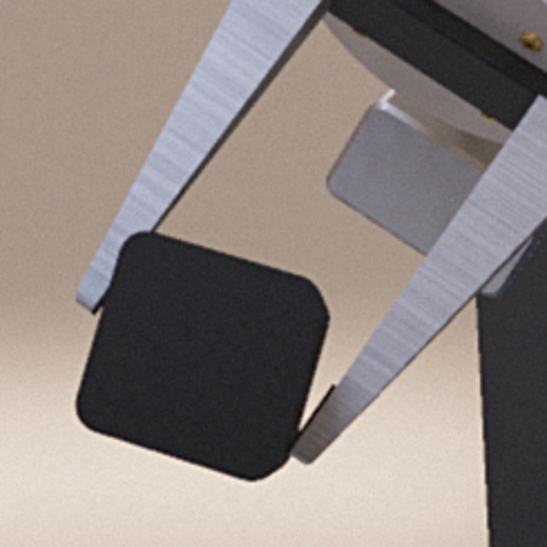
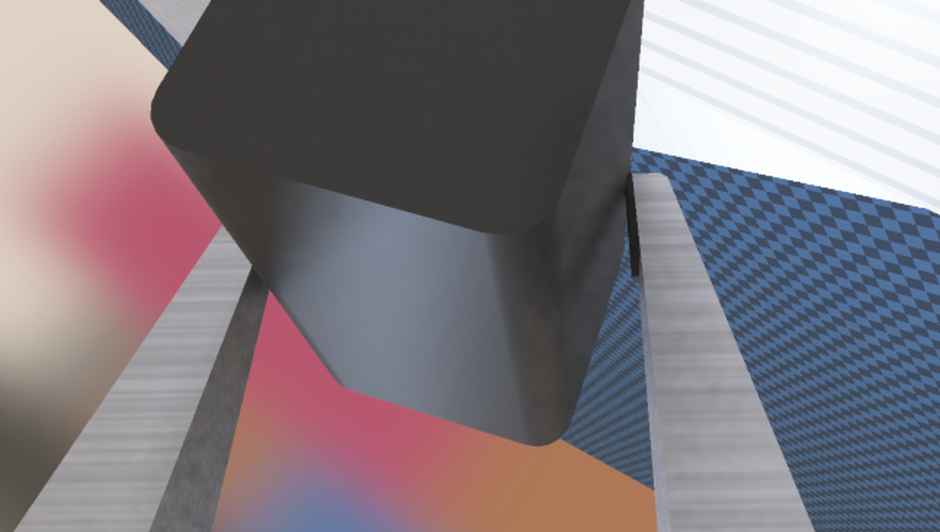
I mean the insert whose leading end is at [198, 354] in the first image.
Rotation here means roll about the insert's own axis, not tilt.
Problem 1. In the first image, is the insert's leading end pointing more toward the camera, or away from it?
Toward
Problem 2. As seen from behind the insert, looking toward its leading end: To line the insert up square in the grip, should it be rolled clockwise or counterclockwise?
Counterclockwise
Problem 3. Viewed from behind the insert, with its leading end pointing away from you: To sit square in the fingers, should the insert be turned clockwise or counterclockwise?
Counterclockwise
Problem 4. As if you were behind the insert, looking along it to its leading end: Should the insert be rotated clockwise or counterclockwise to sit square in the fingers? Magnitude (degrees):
Counterclockwise, 18°
